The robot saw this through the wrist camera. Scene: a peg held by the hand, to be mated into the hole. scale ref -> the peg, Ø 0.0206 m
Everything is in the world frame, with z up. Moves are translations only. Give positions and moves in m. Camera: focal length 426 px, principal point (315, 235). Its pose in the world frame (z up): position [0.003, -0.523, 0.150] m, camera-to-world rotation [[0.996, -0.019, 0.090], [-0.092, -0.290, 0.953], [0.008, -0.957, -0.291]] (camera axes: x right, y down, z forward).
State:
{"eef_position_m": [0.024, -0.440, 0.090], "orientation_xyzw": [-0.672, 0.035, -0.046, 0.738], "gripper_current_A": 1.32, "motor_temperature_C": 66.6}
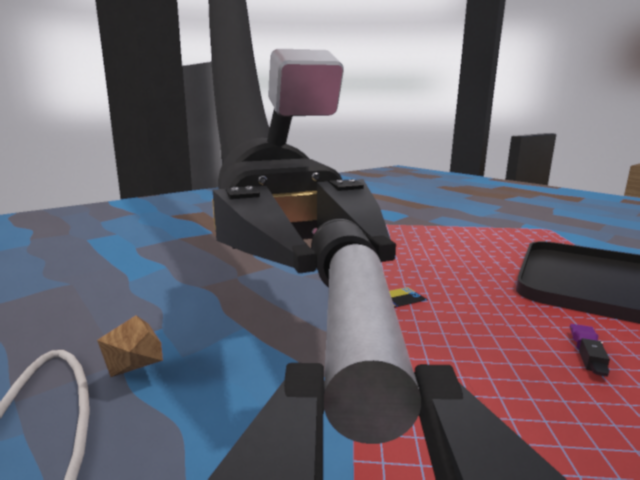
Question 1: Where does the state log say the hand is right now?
[0.024, -0.440, 0.090]
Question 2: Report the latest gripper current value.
1.32 A
